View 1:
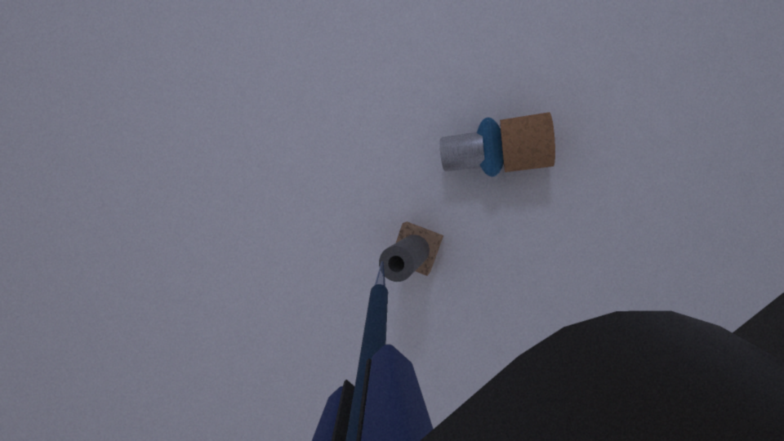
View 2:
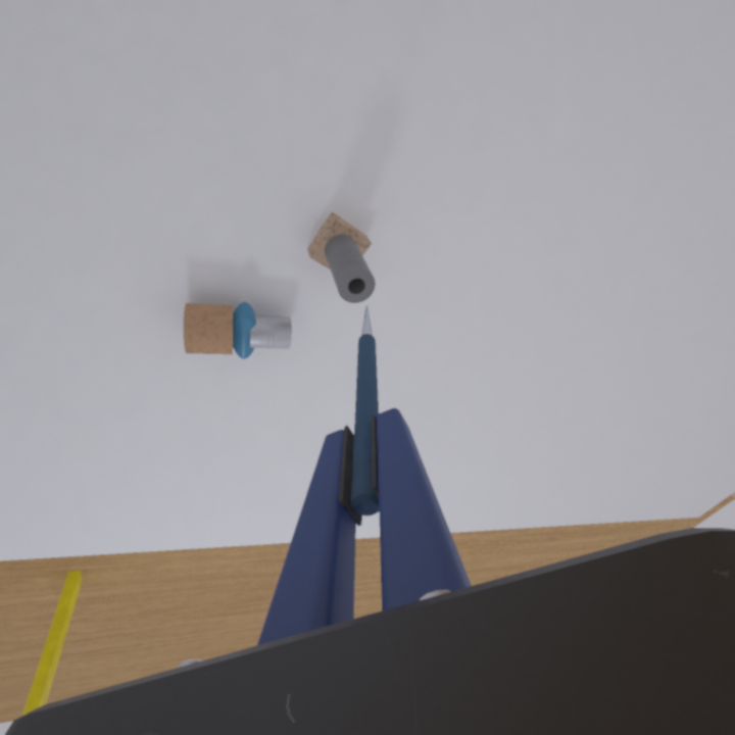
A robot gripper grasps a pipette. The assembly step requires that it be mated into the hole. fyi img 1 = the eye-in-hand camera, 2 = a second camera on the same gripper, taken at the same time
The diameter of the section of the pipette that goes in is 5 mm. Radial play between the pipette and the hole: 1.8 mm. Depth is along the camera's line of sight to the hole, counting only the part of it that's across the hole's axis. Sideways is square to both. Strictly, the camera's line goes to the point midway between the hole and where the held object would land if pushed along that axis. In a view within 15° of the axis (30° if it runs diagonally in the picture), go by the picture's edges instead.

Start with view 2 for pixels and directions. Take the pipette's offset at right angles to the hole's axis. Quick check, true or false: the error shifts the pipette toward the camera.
False
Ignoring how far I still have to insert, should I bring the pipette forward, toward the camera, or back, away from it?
I should bring it forward.
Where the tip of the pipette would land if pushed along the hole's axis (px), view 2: (361, 293)
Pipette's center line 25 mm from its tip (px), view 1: (380, 281)
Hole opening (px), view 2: (356, 286)
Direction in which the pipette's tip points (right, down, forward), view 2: [0.00, -0.51, 0.86]
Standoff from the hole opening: 12 mm
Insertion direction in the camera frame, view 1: [0.27, -0.10, 0.96]
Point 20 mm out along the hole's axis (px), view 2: (366, 308)
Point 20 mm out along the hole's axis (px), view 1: (384, 273)
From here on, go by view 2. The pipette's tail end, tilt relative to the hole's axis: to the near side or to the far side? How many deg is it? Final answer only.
14.6° to the near side
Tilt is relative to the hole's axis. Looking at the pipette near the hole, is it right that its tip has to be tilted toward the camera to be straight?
Yes
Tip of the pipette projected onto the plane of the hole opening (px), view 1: (389, 257)
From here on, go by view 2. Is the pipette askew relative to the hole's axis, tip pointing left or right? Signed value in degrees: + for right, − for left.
8.5
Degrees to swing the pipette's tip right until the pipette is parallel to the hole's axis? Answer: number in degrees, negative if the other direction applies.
-8.5
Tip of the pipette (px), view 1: (382, 262)
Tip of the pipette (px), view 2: (366, 306)
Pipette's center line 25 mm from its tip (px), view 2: (366, 328)
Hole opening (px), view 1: (396, 264)
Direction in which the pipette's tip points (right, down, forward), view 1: [0.00, -0.20, 0.98]
